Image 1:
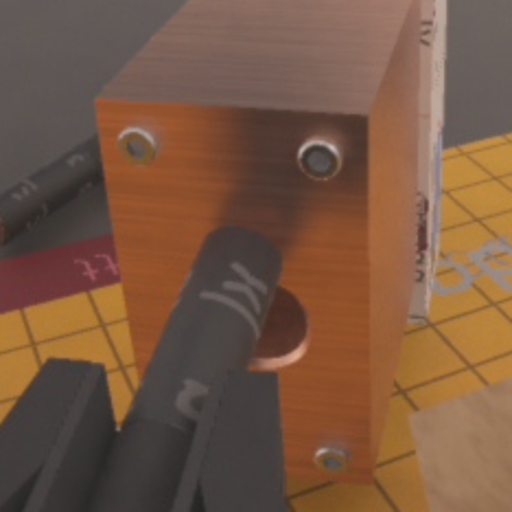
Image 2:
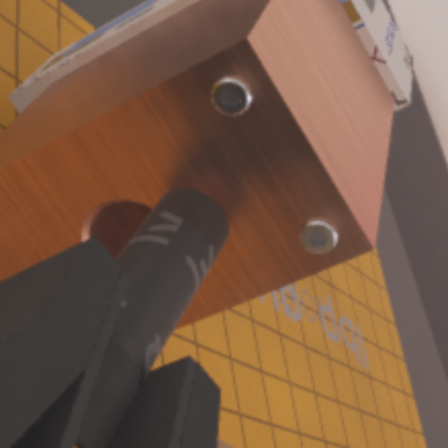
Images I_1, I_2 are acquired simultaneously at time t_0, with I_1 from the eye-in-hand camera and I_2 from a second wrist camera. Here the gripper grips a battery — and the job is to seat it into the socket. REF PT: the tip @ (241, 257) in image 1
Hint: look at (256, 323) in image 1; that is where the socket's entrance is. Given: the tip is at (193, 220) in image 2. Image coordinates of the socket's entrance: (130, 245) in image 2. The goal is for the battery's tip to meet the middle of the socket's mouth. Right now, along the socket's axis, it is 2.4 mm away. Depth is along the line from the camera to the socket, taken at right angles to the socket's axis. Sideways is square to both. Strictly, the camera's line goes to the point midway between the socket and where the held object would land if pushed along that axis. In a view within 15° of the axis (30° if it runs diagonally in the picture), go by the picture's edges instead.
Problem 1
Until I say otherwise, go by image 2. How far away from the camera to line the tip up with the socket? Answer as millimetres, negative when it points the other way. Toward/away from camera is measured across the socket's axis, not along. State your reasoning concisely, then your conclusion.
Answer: Image 2: tip at (193, 220), socket at (130, 245)
Image 1: tip at (241, 257), socket at (256, 323)
Let g be the gap along the axis, d the offset away from image 2's camera, and s the offset to the right in image 2
s ≈ 5.9 mm
In image 2 it looks -7.1 mm out along the axis: 0.59 g + 0.81 d - 0.03 s = -7.1
In image 1 it looks -4.8 mm across the axis (right is positive): 0.81 d + 0.59 s = -4.8
Solving: g = 2.3 mm, d = -10.2 mm
Answer: 10.2
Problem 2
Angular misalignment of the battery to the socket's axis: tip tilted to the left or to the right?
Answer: Right
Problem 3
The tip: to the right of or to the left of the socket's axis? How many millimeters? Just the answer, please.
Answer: 5.9 mm right
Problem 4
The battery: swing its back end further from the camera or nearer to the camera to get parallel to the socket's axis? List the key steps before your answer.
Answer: Tip at (193, 220)
20 mm back along its center line: (133, 309)
If it were straight, that would be at (152, 304)
The difference has a component of 13.8 px further from the camera
At about 6.6 px/mm, that's 13.8 / 6.6 = 2.1 mm
Its back end leans asin(2.1 / 20) = 6° that way, so its tip points nearer to the camera
Answer: Nearer
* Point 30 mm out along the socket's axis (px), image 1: (190, 488)
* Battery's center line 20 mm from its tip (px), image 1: (194, 377)
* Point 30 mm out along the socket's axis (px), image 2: (56, 376)
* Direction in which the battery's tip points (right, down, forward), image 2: [0.22, -0.43, 0.87]
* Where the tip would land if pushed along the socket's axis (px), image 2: (197, 212)
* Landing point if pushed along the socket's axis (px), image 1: (246, 246)
